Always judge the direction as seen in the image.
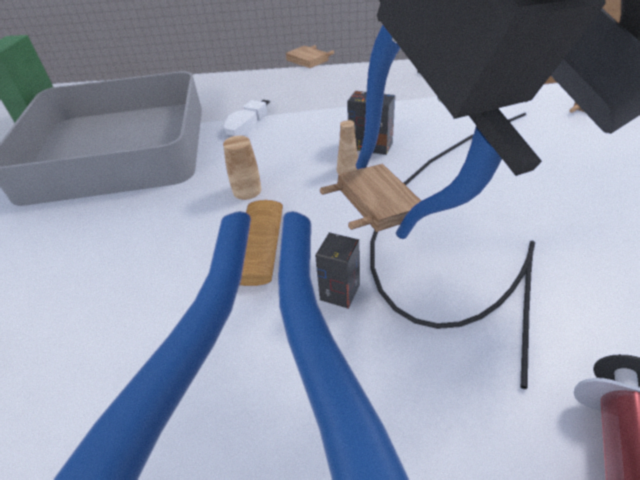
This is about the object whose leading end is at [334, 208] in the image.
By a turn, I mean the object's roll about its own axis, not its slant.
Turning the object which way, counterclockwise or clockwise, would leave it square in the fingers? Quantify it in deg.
16° clockwise
